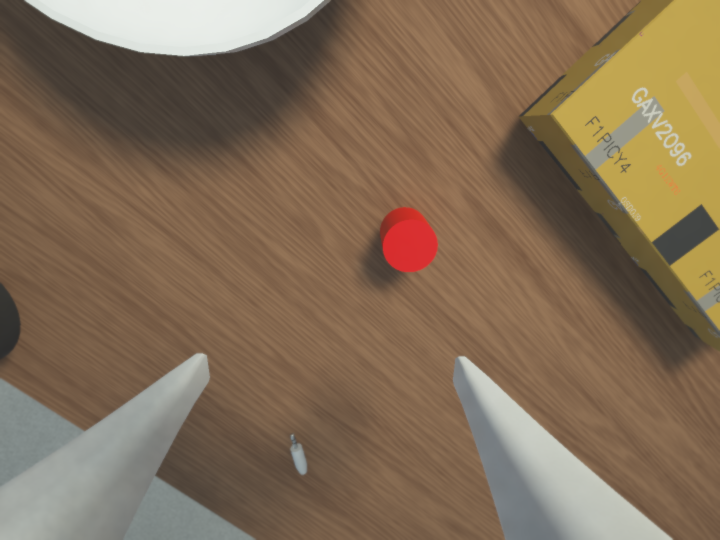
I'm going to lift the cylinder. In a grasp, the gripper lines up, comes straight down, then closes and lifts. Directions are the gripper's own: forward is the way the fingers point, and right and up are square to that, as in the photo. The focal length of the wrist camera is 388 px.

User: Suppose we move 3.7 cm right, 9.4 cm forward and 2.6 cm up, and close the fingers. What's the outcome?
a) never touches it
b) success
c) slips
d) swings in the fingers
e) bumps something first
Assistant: b

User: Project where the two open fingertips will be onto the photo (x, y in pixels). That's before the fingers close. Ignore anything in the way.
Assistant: (323, 238) and (484, 240)

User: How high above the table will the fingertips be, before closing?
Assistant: 2.2 cm
